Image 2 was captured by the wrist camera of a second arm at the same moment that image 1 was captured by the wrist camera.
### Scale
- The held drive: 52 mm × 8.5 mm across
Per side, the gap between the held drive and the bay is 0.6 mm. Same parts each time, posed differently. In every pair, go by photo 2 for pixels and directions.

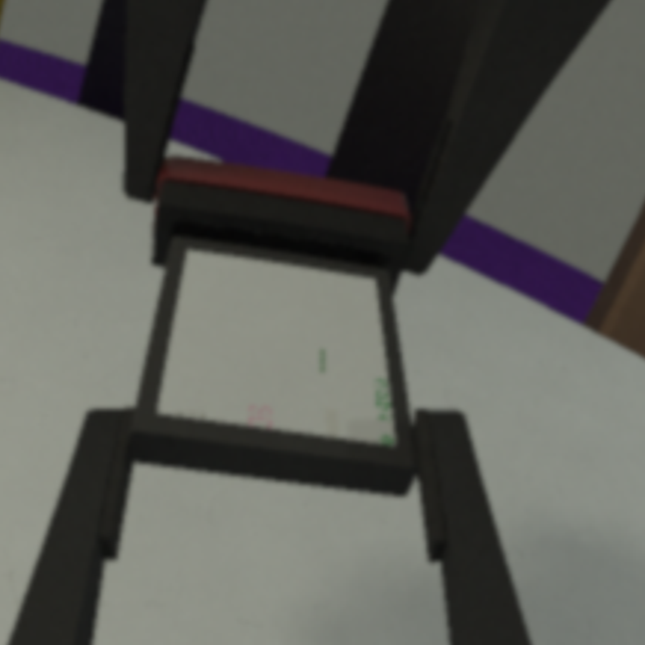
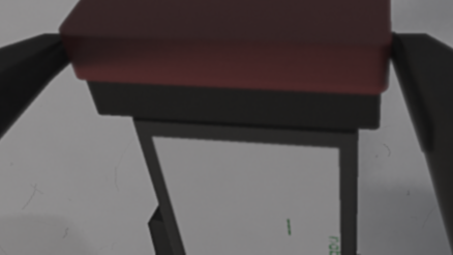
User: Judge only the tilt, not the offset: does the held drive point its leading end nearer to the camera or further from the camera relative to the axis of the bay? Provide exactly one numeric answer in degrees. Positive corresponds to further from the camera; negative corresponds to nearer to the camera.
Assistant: 0
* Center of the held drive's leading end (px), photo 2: [245, 113]

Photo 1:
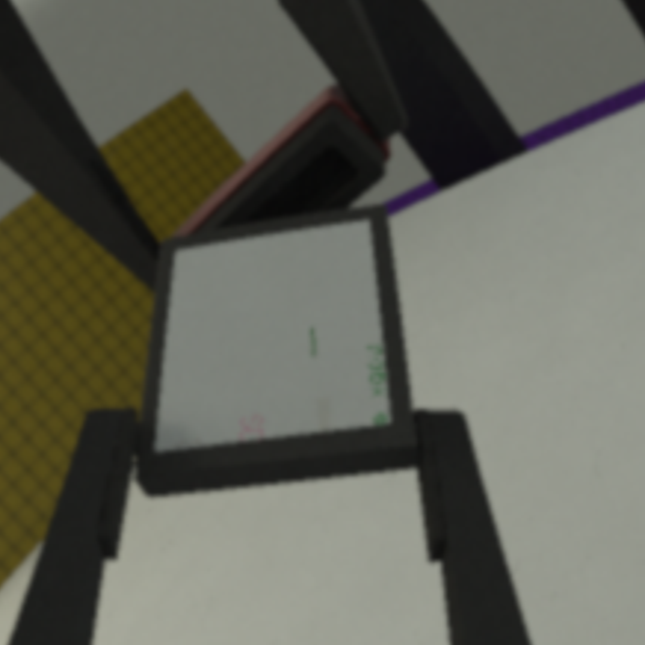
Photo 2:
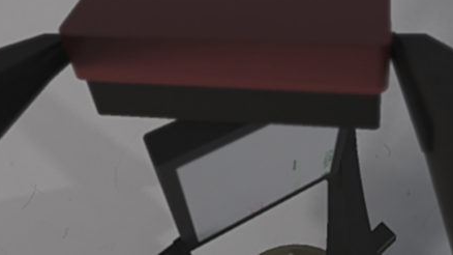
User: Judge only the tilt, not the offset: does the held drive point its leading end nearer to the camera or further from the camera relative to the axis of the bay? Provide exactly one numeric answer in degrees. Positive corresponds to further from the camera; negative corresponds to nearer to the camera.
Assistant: -16
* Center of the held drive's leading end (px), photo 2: [258, 100]

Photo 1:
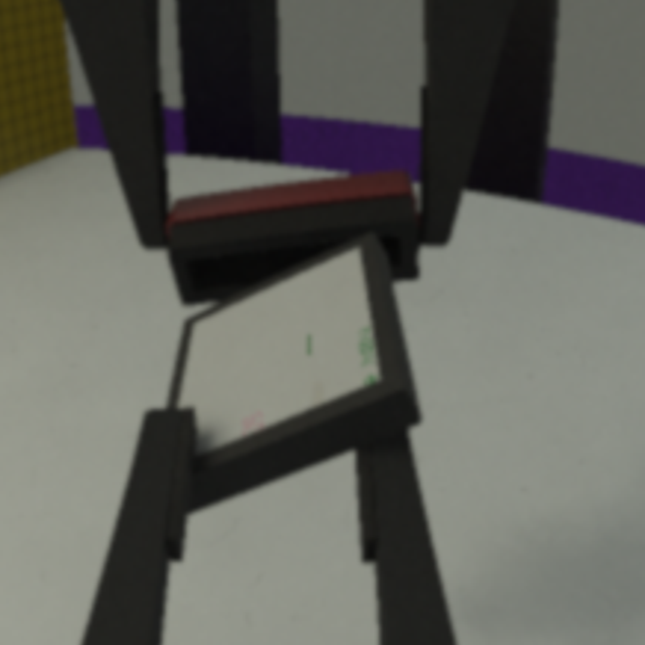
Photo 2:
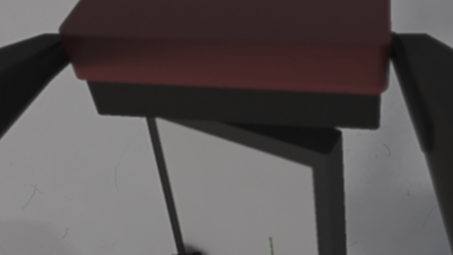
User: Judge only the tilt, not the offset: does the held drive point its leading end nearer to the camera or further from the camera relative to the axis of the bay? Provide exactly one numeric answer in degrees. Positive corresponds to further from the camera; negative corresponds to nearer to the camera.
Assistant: 7
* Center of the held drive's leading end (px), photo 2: [235, 112]

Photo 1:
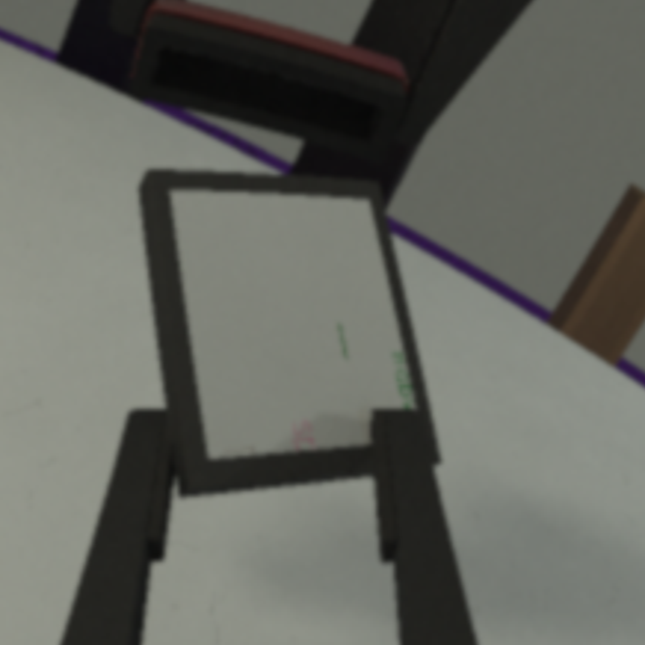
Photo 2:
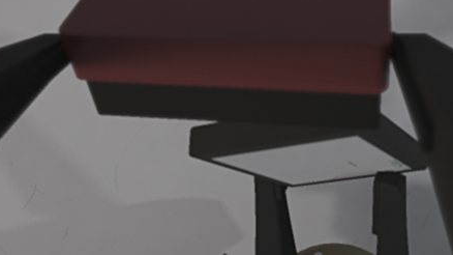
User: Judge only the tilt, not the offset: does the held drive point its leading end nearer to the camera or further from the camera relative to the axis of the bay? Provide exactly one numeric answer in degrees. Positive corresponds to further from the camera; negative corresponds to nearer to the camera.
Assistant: -23
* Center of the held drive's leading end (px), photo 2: [271, 128]

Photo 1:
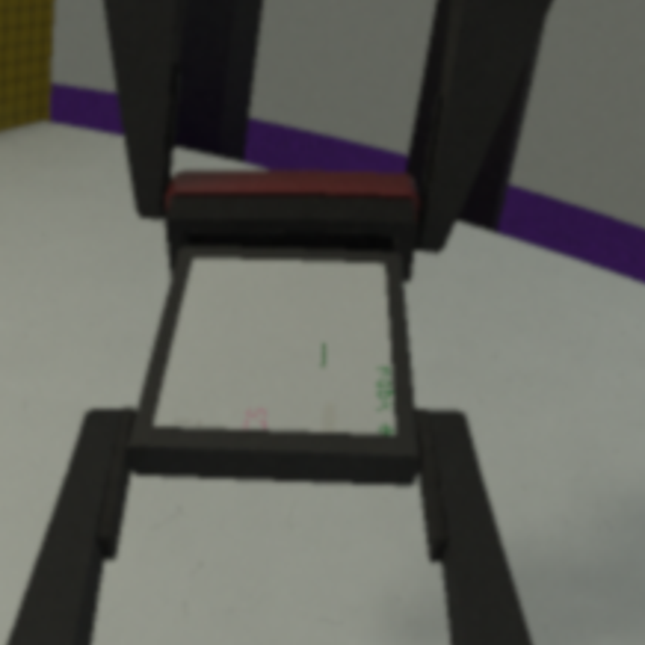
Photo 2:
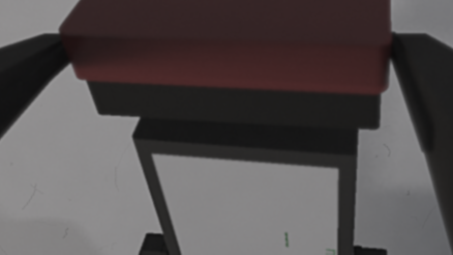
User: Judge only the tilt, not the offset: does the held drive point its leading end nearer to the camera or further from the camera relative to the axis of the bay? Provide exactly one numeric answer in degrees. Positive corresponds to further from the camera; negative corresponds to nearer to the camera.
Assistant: -2
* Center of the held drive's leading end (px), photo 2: [245, 132]
